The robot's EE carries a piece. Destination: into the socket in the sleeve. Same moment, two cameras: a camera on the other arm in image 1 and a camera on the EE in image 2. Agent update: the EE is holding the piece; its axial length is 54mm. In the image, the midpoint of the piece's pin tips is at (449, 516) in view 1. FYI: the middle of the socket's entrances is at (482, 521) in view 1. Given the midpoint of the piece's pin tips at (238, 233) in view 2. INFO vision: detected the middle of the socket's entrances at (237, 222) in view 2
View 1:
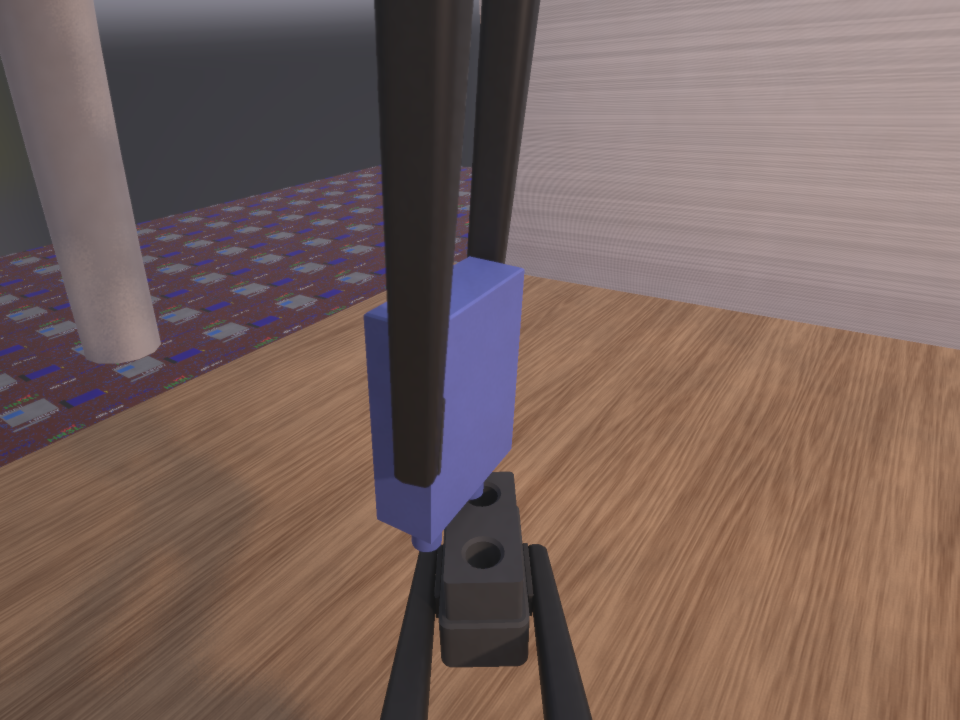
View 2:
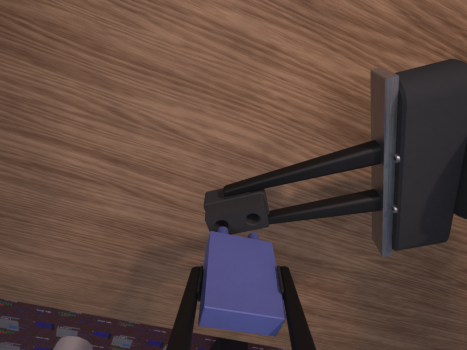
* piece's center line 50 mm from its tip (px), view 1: (451, 309)
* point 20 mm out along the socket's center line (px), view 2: (238, 250)
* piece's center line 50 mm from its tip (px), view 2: (241, 313)
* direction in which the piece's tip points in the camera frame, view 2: [-0.02, -0.48, 0.87]
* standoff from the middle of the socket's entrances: 0.4 mm
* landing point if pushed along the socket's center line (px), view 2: (238, 232)
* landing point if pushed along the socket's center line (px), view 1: (449, 517)

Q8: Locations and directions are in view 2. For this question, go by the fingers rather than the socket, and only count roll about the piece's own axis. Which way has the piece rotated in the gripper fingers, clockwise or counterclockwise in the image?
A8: Clockwise

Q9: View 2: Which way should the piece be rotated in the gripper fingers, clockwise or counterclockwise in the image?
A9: Counterclockwise

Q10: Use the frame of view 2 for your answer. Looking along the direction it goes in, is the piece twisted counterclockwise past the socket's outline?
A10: No.

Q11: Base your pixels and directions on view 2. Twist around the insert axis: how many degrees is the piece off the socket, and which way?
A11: 29°, clockwise

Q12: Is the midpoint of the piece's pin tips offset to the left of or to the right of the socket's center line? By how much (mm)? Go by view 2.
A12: right, 0.3 mm

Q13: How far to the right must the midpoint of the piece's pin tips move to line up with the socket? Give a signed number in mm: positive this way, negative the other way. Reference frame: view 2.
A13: -0.3

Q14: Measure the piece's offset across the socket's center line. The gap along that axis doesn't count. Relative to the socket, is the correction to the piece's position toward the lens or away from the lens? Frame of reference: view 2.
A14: Toward the lens

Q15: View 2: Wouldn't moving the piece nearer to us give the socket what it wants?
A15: Yes

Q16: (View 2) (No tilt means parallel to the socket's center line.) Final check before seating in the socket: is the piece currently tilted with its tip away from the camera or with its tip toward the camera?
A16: It is tilted with its tip 3° away from the camera.

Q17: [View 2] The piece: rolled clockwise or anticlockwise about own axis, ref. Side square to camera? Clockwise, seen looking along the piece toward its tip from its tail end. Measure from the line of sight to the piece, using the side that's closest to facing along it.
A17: clockwise
